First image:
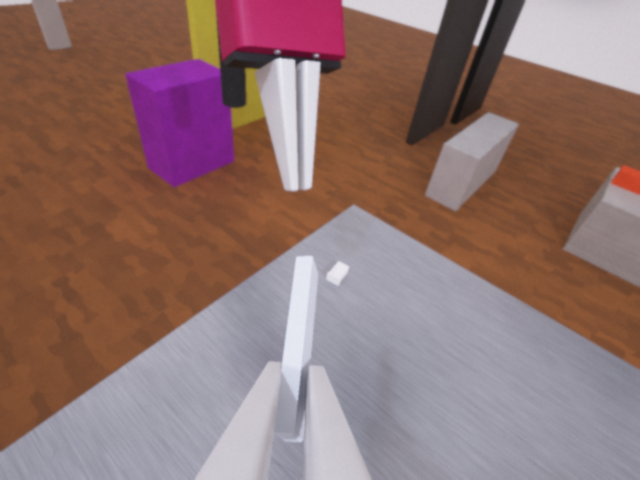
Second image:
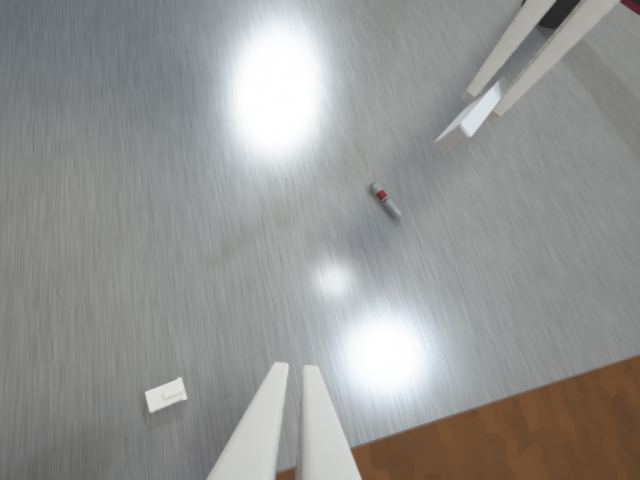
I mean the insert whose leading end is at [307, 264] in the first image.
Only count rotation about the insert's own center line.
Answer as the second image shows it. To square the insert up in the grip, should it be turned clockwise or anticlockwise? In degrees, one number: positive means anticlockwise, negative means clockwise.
+15
